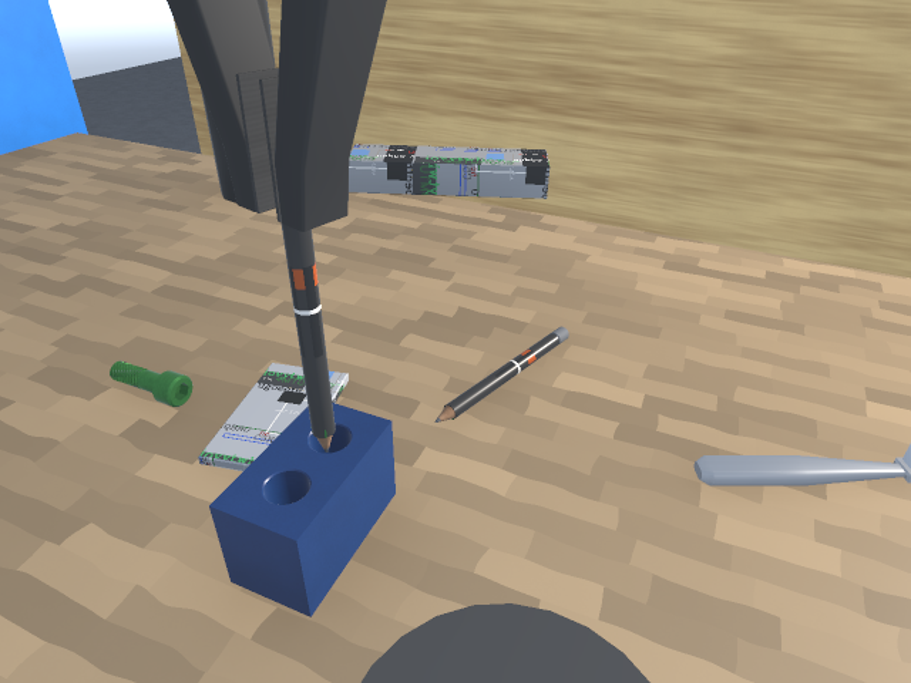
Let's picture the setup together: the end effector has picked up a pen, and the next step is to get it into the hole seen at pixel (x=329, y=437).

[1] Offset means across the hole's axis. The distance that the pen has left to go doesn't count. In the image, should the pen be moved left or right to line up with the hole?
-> Right
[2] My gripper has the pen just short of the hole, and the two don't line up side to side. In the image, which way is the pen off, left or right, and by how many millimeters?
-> Left, 1.7 mm
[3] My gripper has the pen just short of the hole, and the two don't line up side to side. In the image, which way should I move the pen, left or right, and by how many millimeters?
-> Right, 1.7 mm
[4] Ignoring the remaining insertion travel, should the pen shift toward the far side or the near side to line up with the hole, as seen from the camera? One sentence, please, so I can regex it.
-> It should shift toward the far side.
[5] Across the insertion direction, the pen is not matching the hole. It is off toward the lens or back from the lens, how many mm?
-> Toward the lens, 11.0 mm.
